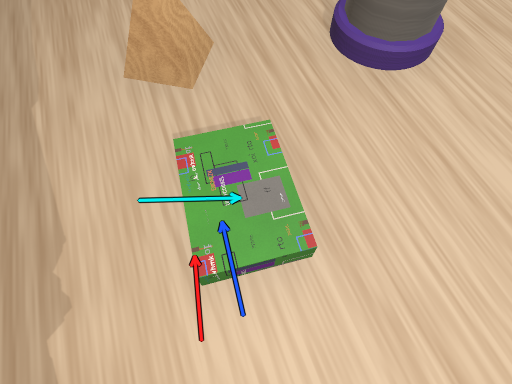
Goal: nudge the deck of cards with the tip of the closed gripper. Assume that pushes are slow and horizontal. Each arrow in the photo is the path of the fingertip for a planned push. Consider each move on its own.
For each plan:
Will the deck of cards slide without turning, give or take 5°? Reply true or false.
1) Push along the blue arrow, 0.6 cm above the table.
false
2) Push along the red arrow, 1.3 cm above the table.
false
